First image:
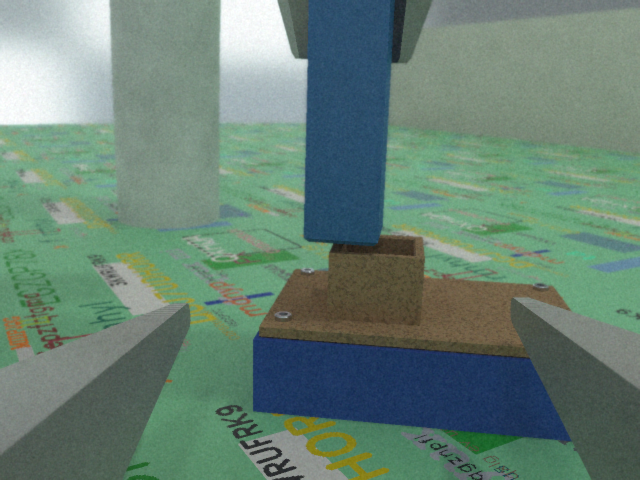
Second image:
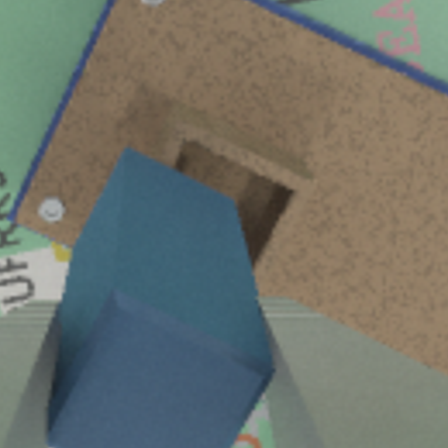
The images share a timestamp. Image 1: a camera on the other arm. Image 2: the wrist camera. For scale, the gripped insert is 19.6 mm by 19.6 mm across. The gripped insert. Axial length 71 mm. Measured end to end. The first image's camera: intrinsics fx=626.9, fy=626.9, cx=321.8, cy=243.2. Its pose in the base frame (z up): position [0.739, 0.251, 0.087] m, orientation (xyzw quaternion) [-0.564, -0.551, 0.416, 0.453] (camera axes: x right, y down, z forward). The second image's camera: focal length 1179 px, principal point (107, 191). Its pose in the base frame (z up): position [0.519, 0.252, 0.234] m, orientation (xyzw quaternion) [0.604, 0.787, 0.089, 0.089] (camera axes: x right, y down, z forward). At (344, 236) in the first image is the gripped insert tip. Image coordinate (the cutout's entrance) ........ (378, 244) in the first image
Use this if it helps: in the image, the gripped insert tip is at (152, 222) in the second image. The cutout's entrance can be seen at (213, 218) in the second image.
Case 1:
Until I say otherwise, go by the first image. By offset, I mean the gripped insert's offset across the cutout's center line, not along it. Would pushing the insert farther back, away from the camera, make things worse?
No
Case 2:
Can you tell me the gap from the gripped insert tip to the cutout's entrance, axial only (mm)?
3 mm
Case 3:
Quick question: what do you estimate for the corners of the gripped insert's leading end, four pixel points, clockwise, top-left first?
(319, 227), (378, 231), (373, 246), (308, 241)
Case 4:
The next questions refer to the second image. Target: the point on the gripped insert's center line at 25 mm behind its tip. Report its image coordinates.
(152, 270)
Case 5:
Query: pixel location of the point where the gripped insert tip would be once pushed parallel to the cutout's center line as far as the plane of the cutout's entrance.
(152, 217)
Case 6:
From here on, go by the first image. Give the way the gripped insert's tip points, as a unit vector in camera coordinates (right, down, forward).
[-0.03, 0.97, 0.25]
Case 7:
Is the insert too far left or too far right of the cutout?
left
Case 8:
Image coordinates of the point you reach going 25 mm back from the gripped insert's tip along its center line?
(348, 145)
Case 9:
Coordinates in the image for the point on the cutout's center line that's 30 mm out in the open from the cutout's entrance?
(384, 137)
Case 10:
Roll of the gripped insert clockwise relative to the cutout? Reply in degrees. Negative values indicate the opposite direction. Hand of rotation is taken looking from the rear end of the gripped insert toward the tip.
+2
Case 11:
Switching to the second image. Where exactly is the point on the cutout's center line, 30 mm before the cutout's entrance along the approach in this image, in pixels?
(225, 275)
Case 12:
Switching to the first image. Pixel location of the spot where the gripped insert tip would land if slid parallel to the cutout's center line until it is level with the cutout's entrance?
(344, 245)
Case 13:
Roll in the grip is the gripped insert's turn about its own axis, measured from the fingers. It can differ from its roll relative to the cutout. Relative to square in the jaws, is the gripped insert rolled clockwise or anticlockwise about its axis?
Clockwise
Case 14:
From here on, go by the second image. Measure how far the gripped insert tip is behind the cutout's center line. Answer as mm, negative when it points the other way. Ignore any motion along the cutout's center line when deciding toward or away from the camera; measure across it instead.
-1
